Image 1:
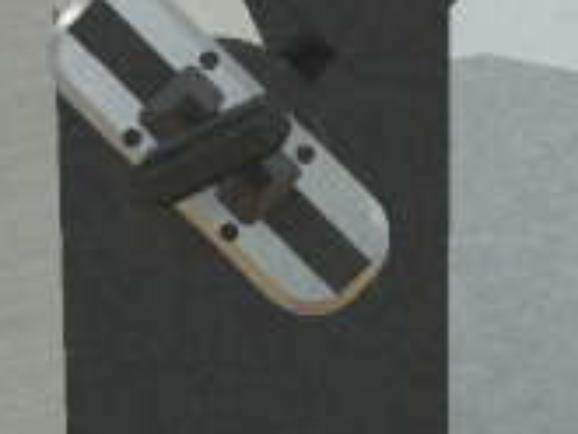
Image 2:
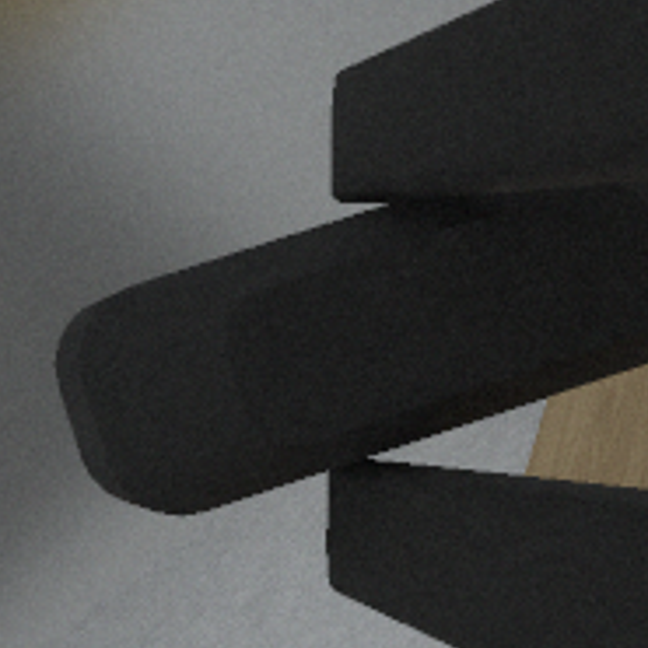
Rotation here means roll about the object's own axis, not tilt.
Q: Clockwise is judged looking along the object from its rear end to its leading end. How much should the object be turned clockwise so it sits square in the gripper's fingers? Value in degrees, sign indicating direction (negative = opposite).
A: +18

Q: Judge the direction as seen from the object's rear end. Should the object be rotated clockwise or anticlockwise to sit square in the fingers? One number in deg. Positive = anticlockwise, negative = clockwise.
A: -18

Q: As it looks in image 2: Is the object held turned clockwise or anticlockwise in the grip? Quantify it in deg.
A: 18° anticlockwise

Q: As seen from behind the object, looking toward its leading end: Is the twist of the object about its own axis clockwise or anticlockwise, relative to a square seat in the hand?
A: Anticlockwise
